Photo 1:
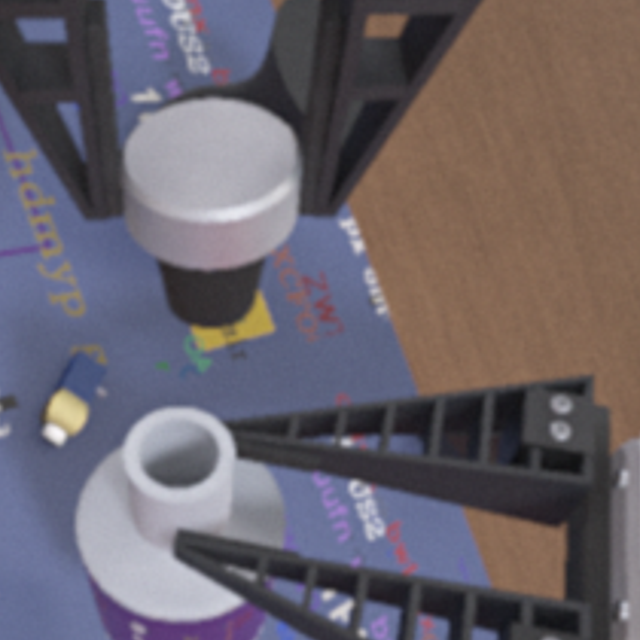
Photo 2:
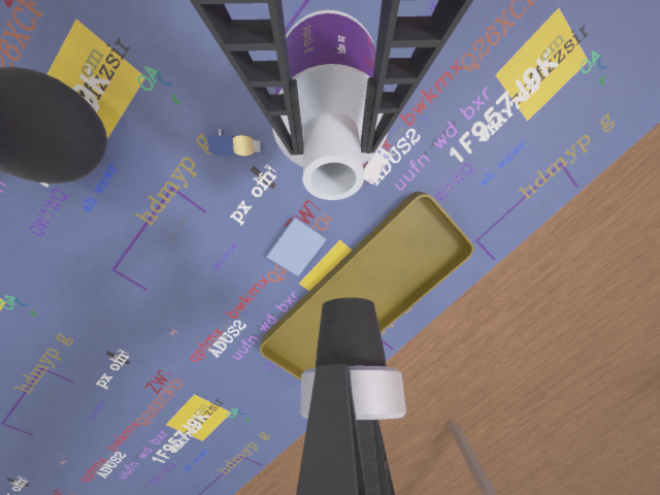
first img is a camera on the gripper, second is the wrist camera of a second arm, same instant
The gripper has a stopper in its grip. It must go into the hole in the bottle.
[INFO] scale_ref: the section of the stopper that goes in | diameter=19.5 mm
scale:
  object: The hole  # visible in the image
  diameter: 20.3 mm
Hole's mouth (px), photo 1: [179, 453]
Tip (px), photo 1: [211, 294]
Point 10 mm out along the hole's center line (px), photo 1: [178, 431]
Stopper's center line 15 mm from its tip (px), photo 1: [210, 228]
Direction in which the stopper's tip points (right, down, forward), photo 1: [0.04, 0.51, 0.86]
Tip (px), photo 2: [348, 305]
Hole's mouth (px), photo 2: [333, 179]
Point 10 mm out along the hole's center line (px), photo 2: [334, 197]
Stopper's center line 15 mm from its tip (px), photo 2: [350, 357]
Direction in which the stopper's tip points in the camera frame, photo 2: [-0.01, -0.88, 0.48]
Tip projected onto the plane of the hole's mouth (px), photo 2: [339, 167]
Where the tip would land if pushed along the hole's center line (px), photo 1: [206, 467]

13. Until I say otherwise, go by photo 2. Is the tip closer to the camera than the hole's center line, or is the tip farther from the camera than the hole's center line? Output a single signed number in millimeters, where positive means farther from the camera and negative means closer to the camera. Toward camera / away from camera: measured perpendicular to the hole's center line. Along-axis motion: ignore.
-7.4

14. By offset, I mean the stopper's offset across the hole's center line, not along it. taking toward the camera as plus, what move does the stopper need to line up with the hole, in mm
-7.4 mm

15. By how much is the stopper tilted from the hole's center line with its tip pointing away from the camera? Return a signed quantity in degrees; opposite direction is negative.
-1.7

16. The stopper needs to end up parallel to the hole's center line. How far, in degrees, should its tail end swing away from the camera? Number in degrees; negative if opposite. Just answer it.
-1.7

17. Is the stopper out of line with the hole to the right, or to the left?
right

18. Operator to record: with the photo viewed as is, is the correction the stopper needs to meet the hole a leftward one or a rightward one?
Leftward
